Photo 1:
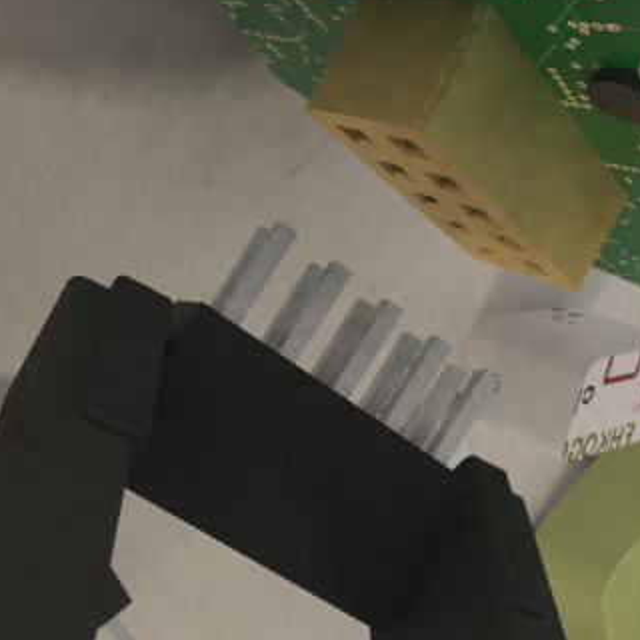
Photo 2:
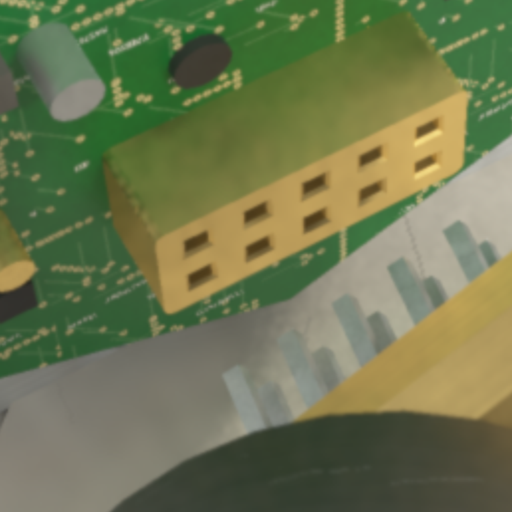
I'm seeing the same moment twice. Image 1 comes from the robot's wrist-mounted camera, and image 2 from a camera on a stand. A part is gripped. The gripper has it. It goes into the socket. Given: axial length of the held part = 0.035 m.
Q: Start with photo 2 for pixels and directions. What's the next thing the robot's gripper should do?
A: Tilt the part's back end 7.0 degrees right and 2.4 degrees away from the camera, pivoting on its leading end. Twist it 28.3 degrees clockwise, as seen from its back end. Shift the part 2.7 mm right. Then slide it straight in.

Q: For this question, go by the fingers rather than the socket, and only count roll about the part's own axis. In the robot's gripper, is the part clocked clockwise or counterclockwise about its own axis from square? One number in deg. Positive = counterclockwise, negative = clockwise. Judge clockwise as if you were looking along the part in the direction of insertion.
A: 2.3

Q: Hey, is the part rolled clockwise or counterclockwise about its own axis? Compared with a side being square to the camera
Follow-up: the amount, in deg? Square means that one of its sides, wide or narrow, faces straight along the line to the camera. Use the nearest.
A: counterclockwise, 16.7 degrees
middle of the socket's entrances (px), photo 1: (452, 207)
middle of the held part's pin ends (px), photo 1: (379, 304)
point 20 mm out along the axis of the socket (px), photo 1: (377, 349)
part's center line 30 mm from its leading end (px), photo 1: (251, 507)
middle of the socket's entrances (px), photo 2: (316, 203)
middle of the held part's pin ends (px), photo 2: (359, 309)
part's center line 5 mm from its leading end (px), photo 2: (375, 343)
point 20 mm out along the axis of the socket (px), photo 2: (398, 328)
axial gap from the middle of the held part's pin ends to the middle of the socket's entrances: 15.0 mm
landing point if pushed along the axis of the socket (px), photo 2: (298, 216)
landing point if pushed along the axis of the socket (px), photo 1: (436, 196)

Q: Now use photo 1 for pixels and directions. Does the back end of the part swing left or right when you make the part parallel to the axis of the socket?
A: right

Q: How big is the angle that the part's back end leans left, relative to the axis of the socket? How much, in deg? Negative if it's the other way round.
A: 4.4

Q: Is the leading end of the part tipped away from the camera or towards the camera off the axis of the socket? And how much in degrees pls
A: away, 6.0 degrees

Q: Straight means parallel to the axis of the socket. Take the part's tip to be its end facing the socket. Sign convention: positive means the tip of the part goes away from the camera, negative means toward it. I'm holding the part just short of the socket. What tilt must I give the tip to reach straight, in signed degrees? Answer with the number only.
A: -6.0
